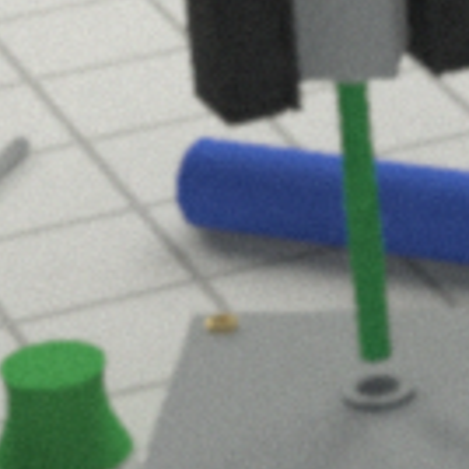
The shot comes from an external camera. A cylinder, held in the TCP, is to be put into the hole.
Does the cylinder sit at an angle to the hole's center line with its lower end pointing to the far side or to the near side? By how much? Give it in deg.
0°
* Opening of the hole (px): [377, 385]
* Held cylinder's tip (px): [375, 355]
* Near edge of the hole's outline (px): [378, 395]
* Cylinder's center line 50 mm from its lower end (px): [345, 24]
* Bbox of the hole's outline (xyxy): [355, 375, 399, 395]
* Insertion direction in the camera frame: [0.07, 0.94, 0.33]
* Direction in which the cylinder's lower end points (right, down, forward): [0.08, 0.94, 0.33]
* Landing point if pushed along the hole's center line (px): [378, 386]
